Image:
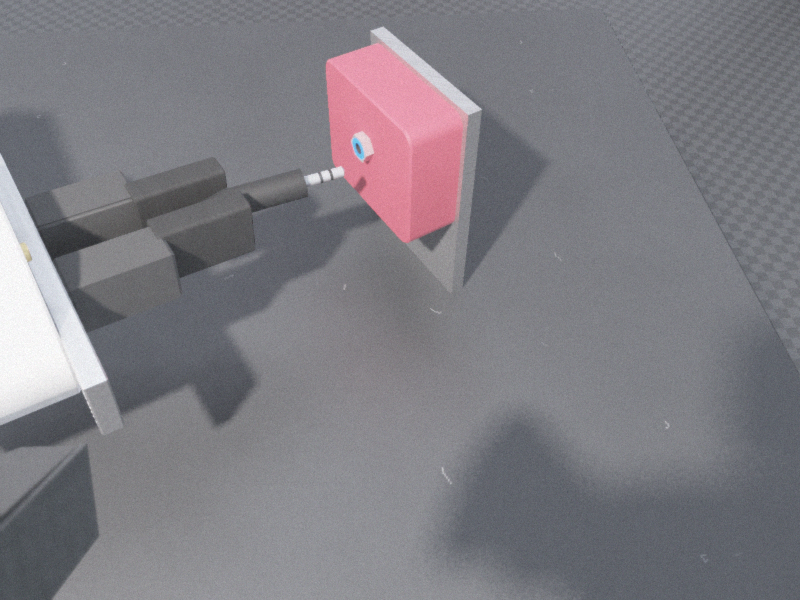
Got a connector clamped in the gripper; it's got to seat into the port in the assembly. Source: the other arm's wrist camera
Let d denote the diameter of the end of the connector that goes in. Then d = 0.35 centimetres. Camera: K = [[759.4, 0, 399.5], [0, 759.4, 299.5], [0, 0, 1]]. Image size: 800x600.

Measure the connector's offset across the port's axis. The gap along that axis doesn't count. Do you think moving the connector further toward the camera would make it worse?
Yes
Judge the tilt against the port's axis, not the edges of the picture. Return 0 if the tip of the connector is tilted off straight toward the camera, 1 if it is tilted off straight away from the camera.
0
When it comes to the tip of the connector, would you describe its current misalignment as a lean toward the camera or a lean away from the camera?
Toward
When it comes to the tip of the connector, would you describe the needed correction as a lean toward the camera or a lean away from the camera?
Away
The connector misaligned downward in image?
Yes
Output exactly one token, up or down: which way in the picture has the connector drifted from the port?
down
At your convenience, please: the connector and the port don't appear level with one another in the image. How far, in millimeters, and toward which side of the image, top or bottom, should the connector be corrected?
Toward the top, 5.1 mm
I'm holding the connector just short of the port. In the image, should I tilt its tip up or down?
Up
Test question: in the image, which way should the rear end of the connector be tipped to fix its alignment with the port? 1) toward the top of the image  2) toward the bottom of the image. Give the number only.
2
